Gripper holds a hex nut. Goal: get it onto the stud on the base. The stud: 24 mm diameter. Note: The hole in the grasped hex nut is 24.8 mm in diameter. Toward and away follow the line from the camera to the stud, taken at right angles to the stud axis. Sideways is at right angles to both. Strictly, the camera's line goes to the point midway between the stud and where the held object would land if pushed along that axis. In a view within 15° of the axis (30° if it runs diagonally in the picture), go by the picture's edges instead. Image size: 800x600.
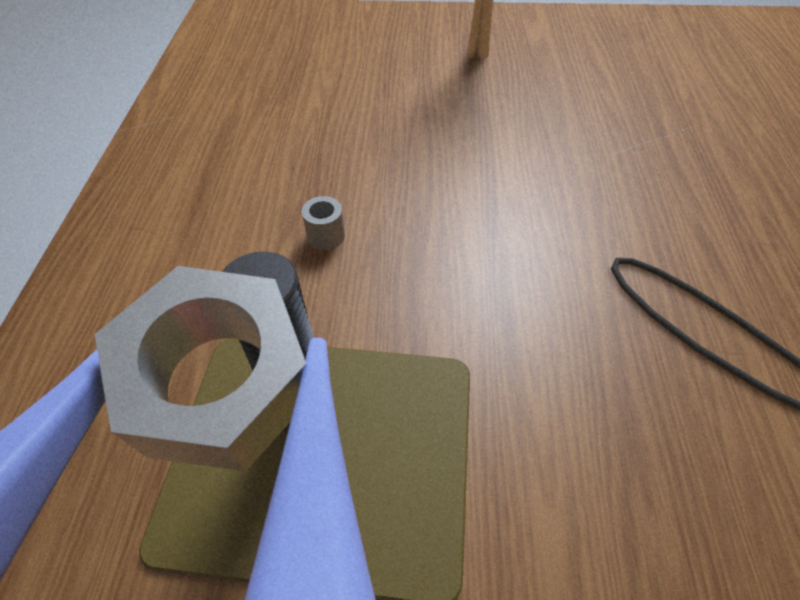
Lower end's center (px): [221, 384]
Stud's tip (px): [256, 279]
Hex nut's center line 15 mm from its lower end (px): [206, 359]
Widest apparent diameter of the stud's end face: 77 px
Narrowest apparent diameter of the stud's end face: 56 px
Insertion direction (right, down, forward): [0.00, 0.60, 0.80]
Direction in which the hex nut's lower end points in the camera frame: [-0.08, 0.50, 0.86]
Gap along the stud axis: 4.0 mm
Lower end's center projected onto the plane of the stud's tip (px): [226, 392]

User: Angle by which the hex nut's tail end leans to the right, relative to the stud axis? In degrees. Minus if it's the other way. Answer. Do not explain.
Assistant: +1

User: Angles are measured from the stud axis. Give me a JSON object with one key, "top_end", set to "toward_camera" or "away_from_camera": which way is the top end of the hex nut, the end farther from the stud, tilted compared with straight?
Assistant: {"top_end": "toward_camera"}

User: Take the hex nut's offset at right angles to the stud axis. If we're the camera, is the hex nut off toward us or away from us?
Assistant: toward us

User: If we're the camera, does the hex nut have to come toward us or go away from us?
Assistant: away from us
